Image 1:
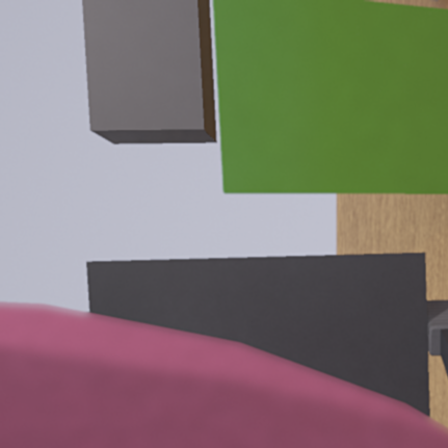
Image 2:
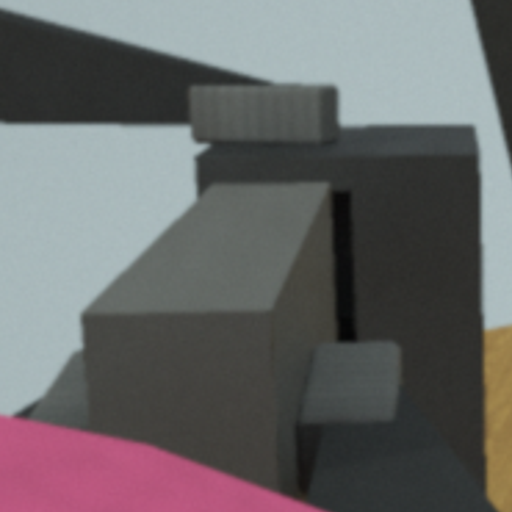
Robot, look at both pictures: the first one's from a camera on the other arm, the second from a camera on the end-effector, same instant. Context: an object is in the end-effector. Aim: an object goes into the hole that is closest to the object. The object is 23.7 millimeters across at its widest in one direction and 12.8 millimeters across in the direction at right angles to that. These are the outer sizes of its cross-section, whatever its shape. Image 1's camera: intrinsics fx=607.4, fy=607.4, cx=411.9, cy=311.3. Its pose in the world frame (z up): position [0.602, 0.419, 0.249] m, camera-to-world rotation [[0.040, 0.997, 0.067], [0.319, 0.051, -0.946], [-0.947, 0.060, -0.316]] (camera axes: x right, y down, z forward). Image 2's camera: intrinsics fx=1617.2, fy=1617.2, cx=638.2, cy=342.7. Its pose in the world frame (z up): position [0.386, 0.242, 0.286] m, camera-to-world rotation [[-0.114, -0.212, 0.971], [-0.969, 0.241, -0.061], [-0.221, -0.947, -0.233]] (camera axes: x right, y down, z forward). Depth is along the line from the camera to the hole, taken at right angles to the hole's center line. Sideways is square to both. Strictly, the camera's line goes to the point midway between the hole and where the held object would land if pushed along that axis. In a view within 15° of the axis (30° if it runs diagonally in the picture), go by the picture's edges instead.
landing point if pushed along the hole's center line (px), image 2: [298, 247]
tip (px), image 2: [276, 288]
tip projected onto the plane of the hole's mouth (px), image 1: [163, 261]
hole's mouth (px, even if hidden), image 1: [187, 260]
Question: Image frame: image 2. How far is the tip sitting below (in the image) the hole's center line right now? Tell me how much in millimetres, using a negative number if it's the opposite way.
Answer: -5.2
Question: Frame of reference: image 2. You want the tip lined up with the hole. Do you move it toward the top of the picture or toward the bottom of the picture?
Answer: down
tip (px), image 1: [157, 137]
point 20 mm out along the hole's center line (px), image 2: [284, 318]
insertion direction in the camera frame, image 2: [-0.12, -0.22, 0.97]
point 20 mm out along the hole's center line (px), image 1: [182, 172]
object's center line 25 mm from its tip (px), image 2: [253, 335]
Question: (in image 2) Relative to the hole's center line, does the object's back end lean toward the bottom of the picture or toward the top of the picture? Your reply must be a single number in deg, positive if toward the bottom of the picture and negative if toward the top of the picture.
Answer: 0
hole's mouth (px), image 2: [299, 286]
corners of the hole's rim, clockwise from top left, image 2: [238, 191], [351, 190], [358, 378], [248, 381]
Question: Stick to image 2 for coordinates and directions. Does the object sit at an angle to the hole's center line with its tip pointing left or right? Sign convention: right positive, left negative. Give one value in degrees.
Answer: -1
